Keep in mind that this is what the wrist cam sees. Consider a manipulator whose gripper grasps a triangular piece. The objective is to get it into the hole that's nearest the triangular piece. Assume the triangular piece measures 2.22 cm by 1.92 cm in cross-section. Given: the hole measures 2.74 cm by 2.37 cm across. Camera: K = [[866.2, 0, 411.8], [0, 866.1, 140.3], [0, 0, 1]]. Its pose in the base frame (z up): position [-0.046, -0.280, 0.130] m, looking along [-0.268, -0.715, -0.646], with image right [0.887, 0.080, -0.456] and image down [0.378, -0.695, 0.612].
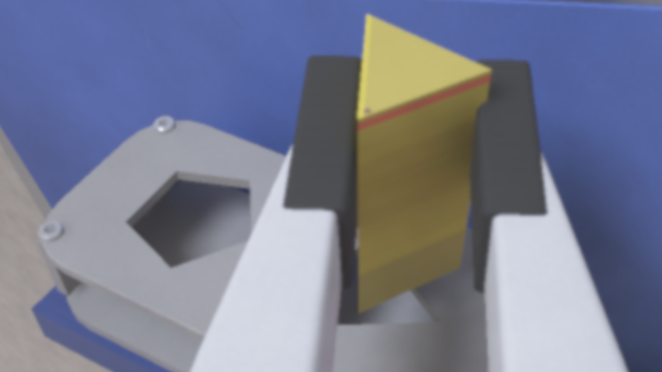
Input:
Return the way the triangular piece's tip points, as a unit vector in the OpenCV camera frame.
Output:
[-0.04, 0.65, 0.76]
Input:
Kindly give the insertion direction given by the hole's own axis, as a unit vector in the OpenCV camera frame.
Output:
[-0.01, 0.72, 0.69]
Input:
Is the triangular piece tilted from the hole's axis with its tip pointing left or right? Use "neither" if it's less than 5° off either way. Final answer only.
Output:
neither
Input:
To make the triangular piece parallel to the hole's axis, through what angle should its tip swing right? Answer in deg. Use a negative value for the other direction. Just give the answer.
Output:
1
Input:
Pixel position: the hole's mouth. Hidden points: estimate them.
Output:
[370, 291]
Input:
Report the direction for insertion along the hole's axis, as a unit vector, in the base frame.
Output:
[0.07, -1.00, 0.00]
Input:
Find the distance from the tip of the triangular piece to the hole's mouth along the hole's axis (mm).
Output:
6.5 mm
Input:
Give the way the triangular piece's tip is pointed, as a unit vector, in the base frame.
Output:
[0.00, -1.00, -0.07]
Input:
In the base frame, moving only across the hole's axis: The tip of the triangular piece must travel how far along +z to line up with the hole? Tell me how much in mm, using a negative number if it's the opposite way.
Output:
3.6
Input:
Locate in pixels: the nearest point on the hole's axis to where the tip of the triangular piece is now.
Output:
[369, 271]
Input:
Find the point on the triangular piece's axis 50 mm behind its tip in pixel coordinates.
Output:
[404, 88]
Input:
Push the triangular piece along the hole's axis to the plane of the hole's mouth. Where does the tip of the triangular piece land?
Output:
[394, 284]
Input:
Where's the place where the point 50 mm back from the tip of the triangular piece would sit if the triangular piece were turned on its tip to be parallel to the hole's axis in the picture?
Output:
[395, 66]
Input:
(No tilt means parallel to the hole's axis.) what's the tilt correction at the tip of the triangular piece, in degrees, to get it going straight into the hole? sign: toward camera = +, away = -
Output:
+6°
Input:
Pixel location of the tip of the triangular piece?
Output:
[394, 264]
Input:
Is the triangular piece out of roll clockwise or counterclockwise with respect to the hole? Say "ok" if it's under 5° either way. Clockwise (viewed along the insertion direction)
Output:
counterclockwise
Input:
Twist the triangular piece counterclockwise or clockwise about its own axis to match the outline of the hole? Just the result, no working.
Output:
clockwise
